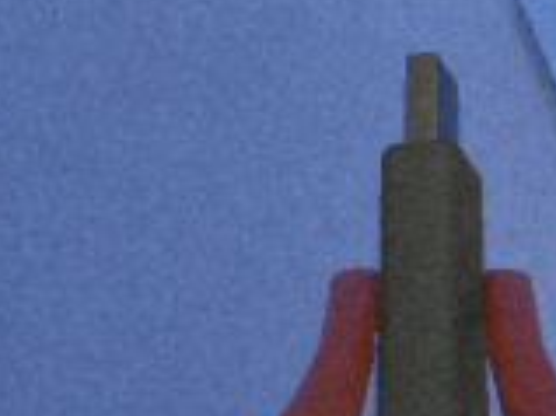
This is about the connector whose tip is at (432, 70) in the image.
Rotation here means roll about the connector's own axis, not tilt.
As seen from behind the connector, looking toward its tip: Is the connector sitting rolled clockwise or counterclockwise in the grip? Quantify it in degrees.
counterclockwise, 15°
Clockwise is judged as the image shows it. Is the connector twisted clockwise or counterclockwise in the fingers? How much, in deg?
counterclockwise, 15°
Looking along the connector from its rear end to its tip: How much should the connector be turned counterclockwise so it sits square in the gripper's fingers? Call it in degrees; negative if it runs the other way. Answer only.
-15
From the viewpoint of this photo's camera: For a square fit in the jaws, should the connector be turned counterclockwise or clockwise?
clockwise
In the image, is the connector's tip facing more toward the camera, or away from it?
away
